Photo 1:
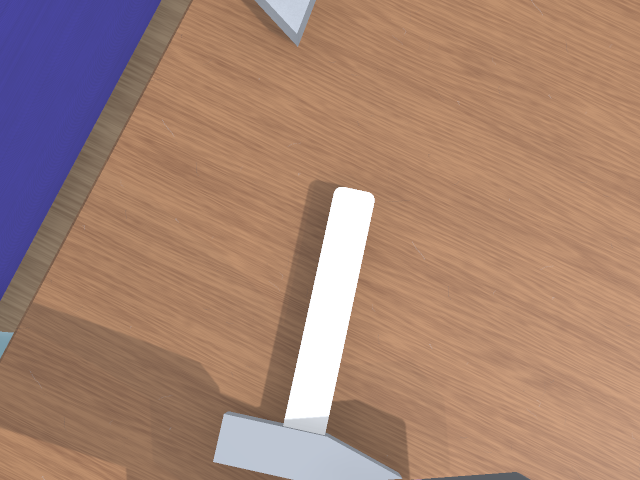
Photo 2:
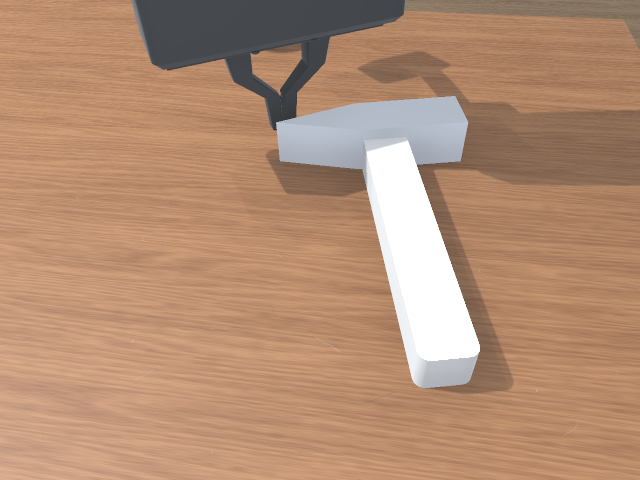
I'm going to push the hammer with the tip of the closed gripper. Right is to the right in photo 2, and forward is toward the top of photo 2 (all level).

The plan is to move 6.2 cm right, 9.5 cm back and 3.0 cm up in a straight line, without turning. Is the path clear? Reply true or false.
false
